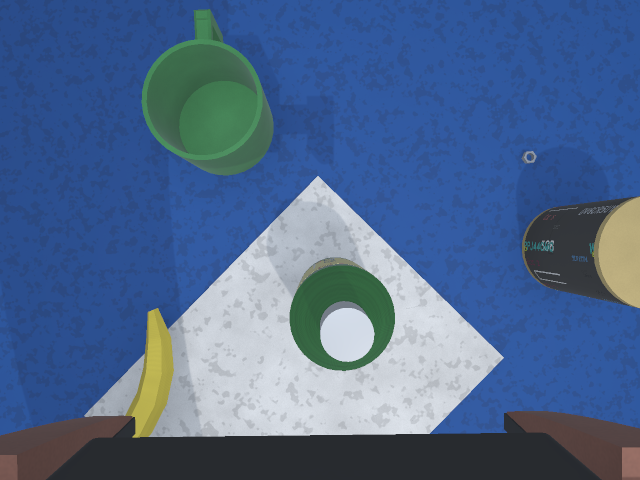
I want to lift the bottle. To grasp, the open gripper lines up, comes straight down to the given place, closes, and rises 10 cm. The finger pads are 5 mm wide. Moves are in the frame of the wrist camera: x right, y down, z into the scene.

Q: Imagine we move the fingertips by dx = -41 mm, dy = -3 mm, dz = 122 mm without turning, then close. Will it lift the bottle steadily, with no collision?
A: No.

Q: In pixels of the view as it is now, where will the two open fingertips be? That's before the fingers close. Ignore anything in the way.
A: (149, 332) and (343, 330)

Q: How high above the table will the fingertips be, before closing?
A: 144 mm
